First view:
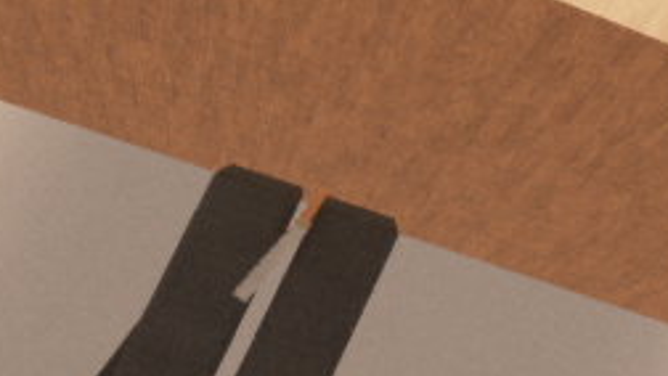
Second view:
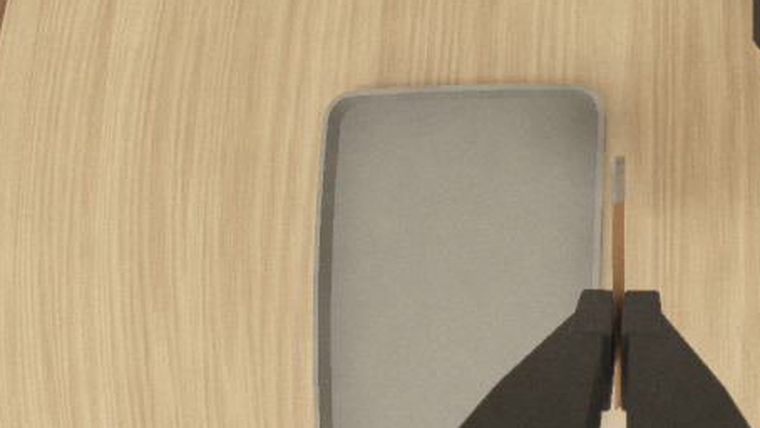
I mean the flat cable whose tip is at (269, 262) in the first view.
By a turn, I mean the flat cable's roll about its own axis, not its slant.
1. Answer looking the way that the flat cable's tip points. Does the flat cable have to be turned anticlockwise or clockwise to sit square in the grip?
clockwise
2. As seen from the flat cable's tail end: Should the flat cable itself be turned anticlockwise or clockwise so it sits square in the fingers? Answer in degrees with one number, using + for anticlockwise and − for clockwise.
-16
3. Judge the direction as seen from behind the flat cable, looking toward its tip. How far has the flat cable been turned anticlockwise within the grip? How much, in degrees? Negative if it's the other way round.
16
